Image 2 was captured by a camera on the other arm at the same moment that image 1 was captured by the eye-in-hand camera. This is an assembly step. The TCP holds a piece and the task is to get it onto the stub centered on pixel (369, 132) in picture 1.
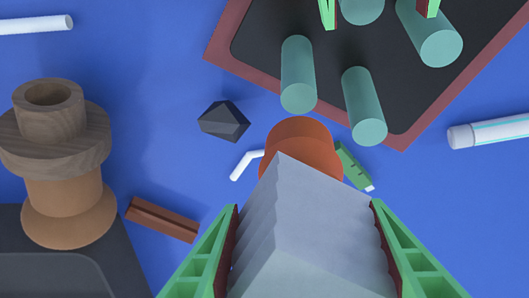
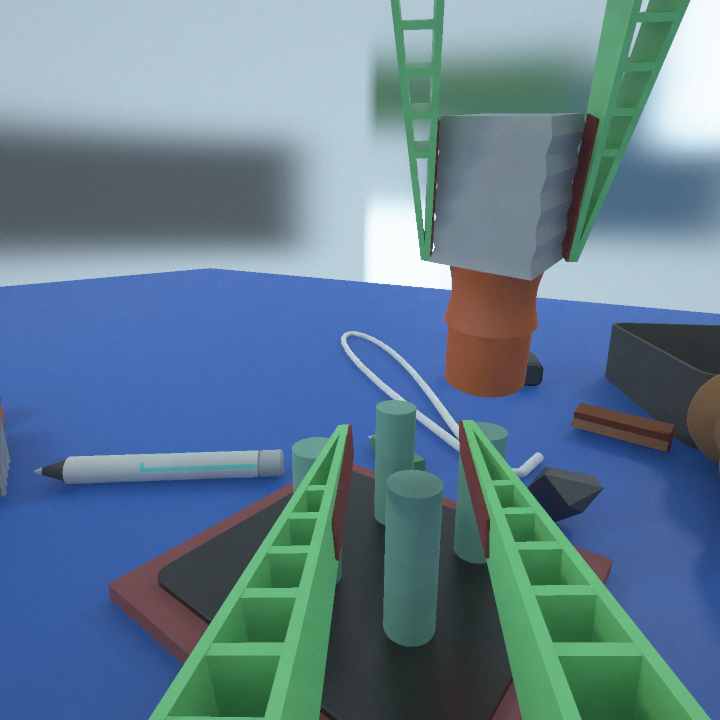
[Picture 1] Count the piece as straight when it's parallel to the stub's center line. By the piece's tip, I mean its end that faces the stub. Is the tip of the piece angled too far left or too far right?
Too far left
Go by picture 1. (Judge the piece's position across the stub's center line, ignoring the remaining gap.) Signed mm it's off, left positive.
27.0 mm
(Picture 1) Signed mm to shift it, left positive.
-27.0 mm
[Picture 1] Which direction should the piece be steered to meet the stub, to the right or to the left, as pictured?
It should be steered to the right.
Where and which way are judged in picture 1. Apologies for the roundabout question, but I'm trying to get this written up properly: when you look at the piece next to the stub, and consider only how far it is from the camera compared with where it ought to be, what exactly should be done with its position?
Move it farther from the camera
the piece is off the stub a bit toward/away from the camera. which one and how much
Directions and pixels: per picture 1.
toward, 8.6 mm
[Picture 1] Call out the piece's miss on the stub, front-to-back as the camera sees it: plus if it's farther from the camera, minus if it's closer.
-8.6 mm
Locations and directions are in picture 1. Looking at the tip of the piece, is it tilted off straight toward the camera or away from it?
Away
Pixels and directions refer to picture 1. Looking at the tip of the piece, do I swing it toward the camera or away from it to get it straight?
Toward
